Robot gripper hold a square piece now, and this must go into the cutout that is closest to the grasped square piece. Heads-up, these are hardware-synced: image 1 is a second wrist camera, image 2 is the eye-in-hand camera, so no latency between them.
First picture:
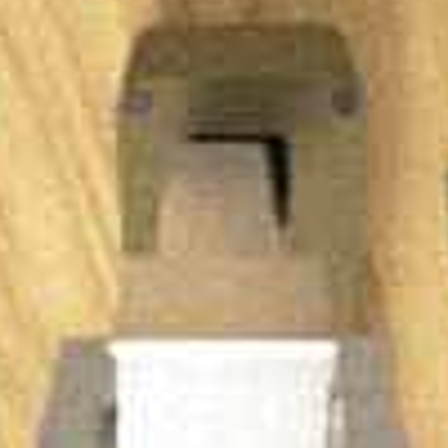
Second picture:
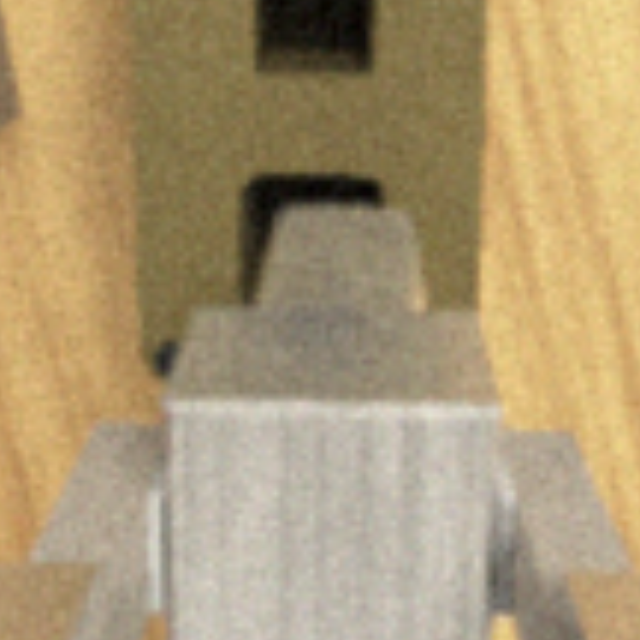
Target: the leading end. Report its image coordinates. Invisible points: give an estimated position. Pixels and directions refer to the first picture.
(216, 189)
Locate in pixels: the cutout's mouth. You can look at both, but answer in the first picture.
(238, 183)
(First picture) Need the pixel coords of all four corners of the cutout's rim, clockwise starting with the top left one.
(185, 133), (291, 133), (289, 231), (188, 232)
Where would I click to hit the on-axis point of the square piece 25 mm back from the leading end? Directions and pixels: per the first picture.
(217, 231)
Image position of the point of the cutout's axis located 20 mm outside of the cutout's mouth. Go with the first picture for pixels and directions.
(239, 216)
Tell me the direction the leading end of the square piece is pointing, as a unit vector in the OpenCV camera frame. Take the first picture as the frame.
[-0.01, -0.48, 0.88]
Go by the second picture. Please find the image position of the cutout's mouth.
(313, 246)
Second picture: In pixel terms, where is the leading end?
(343, 274)
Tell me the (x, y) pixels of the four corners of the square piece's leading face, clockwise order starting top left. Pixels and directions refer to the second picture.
(279, 210), (409, 212), (405, 337), (279, 335)
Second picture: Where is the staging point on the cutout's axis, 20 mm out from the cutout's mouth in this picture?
(310, 273)
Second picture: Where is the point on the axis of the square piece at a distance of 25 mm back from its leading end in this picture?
(341, 317)
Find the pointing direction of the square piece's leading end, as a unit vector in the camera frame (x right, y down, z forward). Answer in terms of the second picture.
[0.02, -0.25, 0.97]
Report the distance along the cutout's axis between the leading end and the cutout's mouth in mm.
Can't tell exactly from this far: about 3 to 30 mm. A closer look would settle it.
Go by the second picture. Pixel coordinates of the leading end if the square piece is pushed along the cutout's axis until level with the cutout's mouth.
(343, 261)
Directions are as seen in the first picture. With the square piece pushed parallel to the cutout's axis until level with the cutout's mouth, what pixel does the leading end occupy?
(216, 174)
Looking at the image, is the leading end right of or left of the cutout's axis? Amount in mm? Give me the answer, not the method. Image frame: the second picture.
5.0 mm right
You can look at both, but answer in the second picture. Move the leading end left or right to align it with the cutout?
Left
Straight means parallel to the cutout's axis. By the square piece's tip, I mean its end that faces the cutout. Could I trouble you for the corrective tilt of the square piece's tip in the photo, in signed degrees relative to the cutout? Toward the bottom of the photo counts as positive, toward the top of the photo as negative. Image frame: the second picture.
+1.6°
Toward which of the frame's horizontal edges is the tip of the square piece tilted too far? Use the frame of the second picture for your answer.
Toward the top edge
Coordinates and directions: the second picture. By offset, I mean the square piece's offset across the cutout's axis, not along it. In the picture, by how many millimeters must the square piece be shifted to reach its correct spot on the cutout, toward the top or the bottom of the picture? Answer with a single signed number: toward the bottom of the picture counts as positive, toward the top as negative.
-2.4 mm
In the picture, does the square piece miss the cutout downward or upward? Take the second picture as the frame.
It misses downward in the picture.
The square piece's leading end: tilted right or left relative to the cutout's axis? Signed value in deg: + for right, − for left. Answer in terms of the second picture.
0.8
